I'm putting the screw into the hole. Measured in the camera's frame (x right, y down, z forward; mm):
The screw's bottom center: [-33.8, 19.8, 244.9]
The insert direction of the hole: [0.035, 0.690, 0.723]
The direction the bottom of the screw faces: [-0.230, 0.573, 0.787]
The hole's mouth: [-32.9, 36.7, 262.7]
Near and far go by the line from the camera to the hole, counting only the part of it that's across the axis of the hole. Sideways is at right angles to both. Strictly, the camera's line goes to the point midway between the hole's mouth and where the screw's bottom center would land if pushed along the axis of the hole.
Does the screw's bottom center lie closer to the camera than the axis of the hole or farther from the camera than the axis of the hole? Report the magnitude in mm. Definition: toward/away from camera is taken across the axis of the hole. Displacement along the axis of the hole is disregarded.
0 mm

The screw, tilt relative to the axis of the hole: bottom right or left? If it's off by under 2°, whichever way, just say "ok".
left

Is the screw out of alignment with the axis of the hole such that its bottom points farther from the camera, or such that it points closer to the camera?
farther
